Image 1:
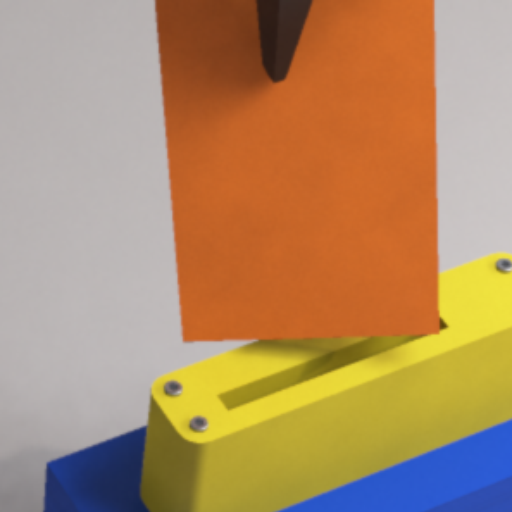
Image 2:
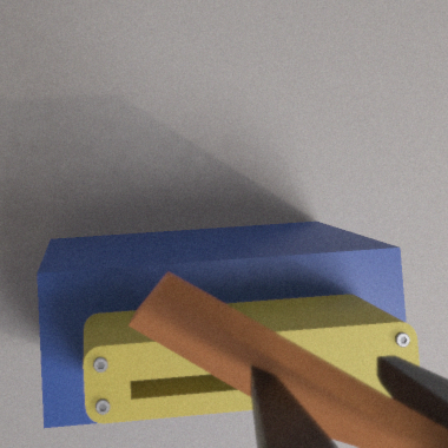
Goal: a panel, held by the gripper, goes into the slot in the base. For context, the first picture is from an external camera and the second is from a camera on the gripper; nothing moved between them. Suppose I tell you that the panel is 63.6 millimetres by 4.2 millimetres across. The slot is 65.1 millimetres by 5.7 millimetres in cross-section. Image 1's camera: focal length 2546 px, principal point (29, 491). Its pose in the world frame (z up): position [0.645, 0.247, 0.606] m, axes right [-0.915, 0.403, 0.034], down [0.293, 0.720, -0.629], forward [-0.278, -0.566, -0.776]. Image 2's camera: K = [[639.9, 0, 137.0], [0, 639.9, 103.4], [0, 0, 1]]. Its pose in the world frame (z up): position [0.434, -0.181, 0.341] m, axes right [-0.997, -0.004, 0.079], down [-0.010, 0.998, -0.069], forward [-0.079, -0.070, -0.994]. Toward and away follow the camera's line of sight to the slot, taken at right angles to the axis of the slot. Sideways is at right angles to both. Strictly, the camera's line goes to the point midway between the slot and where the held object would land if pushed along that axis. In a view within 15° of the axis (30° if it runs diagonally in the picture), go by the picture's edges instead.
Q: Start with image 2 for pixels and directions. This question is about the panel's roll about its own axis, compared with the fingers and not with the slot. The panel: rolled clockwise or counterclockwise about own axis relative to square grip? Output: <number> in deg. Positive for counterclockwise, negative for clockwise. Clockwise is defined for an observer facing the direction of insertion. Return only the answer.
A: -31.8
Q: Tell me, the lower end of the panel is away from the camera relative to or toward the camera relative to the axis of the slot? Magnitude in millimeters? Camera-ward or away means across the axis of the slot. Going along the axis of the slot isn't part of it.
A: toward, 7.1 mm
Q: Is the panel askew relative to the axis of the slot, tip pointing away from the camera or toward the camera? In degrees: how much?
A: away, 15.9 degrees
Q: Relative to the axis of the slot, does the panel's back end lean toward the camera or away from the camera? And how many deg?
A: toward, 15.9 degrees
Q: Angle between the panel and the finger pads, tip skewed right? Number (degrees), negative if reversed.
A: +0.1
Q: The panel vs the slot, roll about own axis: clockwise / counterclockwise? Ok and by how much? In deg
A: clockwise, 33.2 degrees
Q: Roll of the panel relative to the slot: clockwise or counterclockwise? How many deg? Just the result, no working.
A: clockwise, 33.2 degrees
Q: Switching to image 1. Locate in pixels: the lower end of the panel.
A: (310, 334)
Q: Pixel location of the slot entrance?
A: (334, 360)
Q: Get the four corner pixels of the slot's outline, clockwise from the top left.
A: (216, 395), (437, 312), (449, 327), (227, 410)
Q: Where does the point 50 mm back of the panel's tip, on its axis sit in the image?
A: (301, 155)
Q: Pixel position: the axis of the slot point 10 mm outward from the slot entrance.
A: (339, 333)
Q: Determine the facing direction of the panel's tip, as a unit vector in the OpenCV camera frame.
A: [0.10, 0.82, 0.56]
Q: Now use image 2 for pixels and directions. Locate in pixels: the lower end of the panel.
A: (220, 371)
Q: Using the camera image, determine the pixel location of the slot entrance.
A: (231, 381)
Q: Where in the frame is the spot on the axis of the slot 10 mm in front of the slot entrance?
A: (239, 393)
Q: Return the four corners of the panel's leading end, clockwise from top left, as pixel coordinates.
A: (134, 313), (316, 419), (311, 433), (128, 325)
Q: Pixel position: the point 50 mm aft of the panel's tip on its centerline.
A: (259, 373)
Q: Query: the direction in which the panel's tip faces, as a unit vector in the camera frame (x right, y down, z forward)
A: [-0.06, 0.38, 0.92]
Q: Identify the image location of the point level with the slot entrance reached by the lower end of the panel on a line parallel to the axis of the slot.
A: (216, 364)
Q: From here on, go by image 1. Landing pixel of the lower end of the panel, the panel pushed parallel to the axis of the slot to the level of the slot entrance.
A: (307, 351)
